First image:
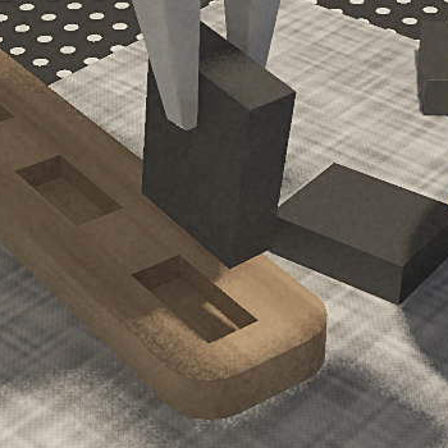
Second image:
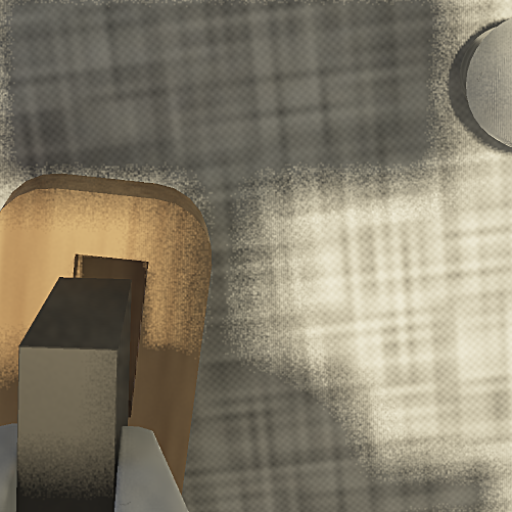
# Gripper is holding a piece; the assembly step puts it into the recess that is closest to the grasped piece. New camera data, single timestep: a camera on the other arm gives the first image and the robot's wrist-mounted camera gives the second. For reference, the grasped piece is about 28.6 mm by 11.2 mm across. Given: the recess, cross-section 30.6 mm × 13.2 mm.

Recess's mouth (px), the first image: (193, 297)
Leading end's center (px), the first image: (205, 221)
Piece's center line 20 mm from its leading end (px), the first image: (213, 140)
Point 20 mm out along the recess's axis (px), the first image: (189, 220)
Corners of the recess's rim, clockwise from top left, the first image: (130, 274), (179, 254), (258, 320), (208, 344)
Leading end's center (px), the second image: (93, 368)
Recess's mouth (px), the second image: (103, 337)
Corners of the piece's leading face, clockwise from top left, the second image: (59, 276), (131, 279), (126, 459), (55, 456)
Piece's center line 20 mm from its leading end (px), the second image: (80, 415)
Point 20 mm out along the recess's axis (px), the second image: (96, 389)
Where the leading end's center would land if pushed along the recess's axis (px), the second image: (101, 313)
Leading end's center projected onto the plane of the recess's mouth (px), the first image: (208, 306)
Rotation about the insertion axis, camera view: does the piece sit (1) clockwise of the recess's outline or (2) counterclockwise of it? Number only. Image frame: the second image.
2
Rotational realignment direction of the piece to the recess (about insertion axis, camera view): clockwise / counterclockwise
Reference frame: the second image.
clockwise
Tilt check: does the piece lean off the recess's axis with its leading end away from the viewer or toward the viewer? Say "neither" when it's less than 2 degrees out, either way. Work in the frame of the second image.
Away
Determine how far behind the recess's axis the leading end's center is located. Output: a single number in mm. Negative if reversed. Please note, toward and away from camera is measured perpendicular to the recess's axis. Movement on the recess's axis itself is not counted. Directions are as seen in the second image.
-4.6
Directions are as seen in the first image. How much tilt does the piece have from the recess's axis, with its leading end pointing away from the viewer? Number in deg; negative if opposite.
5.8
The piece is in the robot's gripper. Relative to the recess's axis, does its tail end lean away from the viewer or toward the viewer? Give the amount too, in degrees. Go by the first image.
5.8 degrees toward
